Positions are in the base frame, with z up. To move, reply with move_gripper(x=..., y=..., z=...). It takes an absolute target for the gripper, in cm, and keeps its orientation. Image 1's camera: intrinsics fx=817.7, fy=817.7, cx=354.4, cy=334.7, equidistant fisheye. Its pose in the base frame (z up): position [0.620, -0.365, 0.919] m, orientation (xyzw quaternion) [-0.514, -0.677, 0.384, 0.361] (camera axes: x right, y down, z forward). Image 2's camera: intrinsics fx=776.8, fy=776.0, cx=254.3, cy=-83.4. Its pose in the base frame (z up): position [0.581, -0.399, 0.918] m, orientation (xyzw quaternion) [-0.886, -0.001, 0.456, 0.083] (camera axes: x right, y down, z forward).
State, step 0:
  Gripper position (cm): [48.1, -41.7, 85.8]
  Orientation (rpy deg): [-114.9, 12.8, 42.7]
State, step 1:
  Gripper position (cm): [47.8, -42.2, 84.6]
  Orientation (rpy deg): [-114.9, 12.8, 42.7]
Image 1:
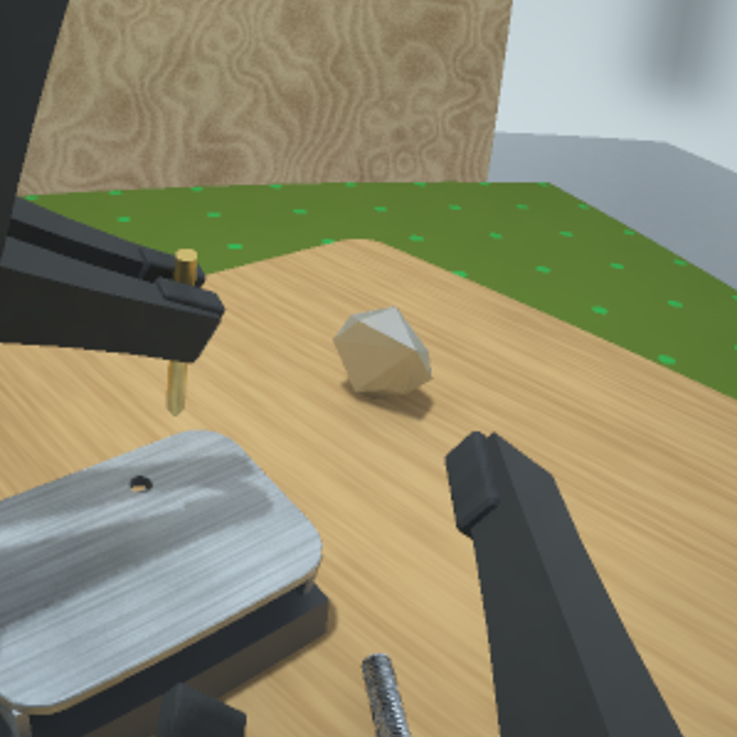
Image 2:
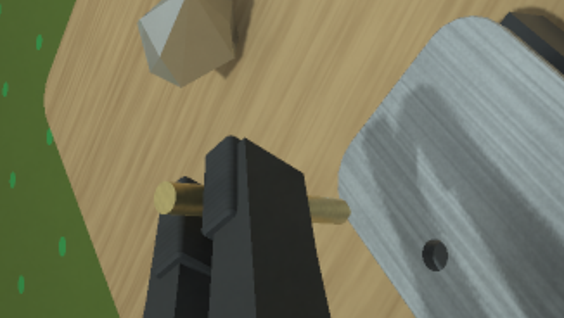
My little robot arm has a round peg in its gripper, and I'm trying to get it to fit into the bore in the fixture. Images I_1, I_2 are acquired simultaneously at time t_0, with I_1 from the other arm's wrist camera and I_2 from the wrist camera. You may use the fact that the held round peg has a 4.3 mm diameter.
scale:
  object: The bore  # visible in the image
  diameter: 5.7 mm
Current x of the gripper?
47.8
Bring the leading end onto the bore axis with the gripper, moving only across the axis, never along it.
move_gripper(x=48.2, y=-42.7, z=84.6)
